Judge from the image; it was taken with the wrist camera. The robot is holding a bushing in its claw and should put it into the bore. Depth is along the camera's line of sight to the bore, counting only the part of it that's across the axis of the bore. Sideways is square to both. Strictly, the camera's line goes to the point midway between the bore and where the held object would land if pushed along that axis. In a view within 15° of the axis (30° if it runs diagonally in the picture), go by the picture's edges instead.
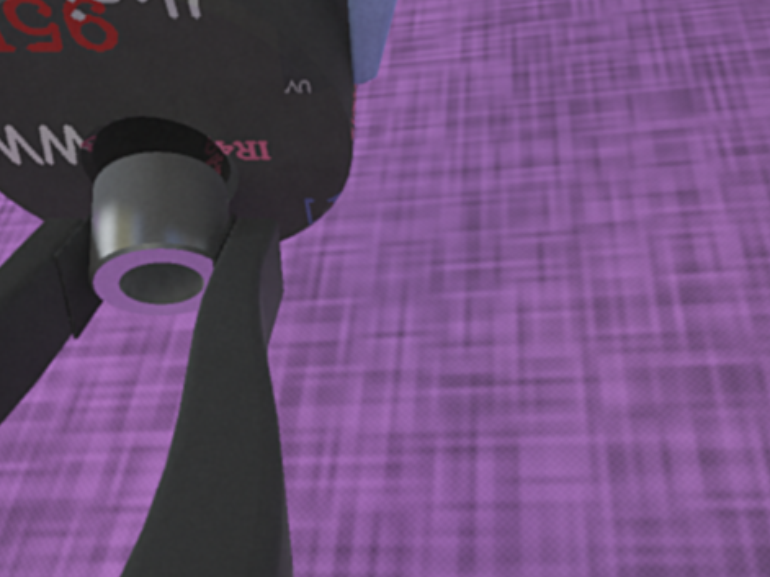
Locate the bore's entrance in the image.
(160, 171)

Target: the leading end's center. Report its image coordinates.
(161, 193)

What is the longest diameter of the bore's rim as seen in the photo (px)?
143 px

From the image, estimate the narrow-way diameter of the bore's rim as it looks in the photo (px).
86 px

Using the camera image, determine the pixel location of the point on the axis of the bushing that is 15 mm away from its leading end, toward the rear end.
(162, 271)

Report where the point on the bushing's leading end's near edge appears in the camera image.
(171, 153)

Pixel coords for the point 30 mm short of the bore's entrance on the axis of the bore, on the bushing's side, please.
(123, 330)

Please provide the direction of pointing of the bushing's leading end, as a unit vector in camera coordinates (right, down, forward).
[-0.16, -0.84, 0.51]

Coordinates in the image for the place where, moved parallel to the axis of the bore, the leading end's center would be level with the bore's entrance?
(164, 181)

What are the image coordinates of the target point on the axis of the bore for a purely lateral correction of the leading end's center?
(158, 183)

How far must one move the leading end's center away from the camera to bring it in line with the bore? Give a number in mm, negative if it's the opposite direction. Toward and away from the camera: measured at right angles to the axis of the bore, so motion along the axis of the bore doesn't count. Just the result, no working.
-2.4

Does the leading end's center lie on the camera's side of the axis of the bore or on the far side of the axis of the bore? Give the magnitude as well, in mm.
far side, 2.4 mm

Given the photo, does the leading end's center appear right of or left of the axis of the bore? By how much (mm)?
right, 0.9 mm

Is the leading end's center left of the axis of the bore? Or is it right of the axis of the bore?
right

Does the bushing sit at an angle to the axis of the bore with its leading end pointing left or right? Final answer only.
left
